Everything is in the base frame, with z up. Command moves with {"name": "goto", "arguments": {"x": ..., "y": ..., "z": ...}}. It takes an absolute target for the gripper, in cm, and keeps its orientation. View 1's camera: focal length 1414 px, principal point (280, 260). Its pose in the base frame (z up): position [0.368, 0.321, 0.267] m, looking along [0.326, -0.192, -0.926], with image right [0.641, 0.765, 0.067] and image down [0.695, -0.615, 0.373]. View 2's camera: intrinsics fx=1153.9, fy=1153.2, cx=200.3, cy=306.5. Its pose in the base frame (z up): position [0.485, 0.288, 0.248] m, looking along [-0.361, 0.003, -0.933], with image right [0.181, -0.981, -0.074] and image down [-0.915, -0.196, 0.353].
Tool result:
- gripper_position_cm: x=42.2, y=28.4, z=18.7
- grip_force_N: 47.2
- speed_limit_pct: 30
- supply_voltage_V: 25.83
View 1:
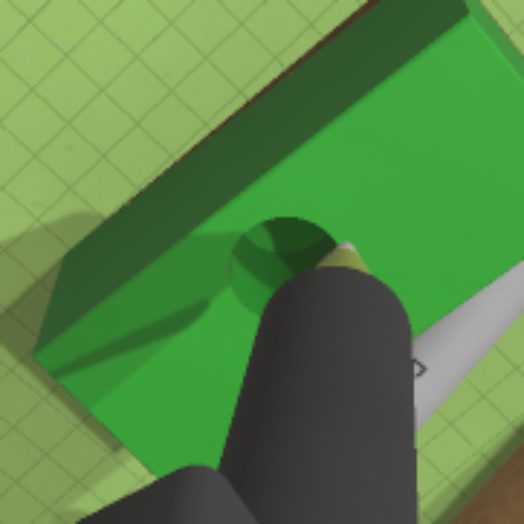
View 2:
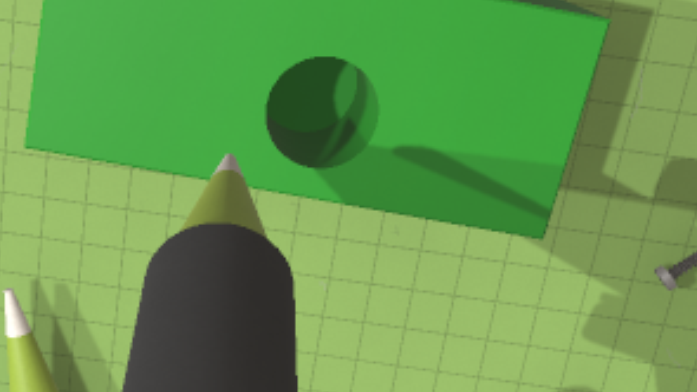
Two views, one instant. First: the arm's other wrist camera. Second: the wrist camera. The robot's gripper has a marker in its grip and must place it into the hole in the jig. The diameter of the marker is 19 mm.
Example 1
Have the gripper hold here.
{"name": "goto", "arguments": {"x": 42.2, "y": 28.4, "z": 18.7}}
